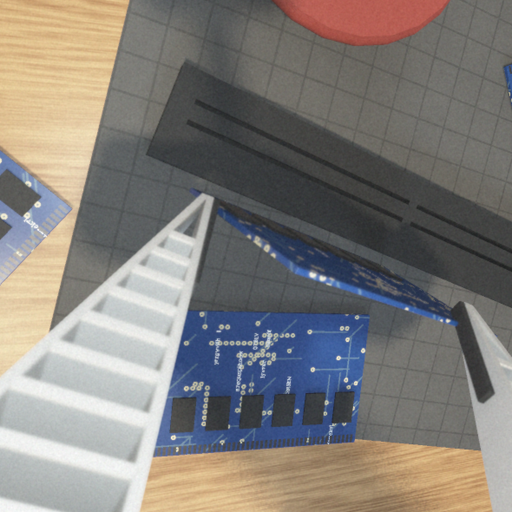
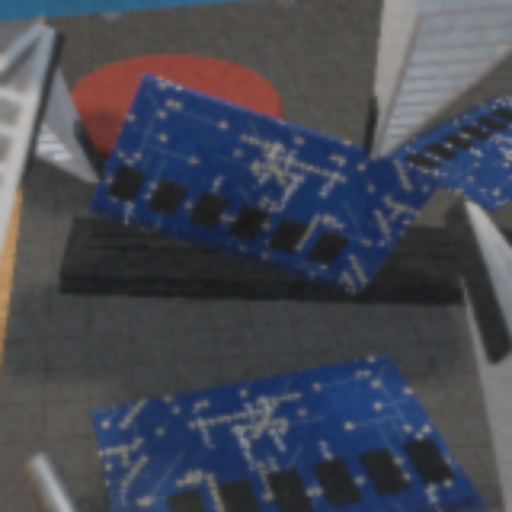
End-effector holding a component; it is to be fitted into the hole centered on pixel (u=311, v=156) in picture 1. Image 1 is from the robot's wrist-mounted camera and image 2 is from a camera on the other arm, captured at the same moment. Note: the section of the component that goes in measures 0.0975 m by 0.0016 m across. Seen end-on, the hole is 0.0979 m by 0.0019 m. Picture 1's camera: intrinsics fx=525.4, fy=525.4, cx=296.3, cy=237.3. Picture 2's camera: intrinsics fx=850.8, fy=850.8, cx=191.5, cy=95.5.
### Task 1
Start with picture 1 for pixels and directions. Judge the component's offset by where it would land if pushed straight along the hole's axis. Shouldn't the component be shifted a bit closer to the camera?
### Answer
No
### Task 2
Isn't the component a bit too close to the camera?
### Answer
Yes
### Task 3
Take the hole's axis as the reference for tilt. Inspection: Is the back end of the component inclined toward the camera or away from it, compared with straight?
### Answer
The back end is inclined 16° away from the camera.
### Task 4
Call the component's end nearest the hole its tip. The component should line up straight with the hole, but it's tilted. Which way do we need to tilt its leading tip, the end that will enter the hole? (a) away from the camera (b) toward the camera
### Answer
a
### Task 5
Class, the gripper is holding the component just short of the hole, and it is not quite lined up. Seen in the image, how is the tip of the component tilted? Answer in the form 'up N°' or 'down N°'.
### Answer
up 15°
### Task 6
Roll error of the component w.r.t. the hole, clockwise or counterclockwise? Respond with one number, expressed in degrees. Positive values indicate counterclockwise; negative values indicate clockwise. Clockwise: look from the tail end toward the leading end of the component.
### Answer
-1
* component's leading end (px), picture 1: (301, 234)
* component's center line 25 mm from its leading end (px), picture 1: (344, 262)
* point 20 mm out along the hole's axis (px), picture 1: (332, 154)
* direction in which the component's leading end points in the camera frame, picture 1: [-0.55, -0.37, 0.75]
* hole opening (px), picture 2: (219, 237)
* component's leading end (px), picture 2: (226, 252)
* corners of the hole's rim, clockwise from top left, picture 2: (97, 233), (343, 239), (344, 242), (96, 236)
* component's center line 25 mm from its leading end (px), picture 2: (254, 202)
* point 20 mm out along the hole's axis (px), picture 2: (221, 193)
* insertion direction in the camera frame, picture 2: [-0.01, 0.89, 0.46]
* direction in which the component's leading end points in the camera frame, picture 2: [-0.34, 0.74, 0.57]
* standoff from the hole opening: 16.6 mm
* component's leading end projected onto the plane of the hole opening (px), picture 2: (224, 291)
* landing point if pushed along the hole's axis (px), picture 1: (286, 230)
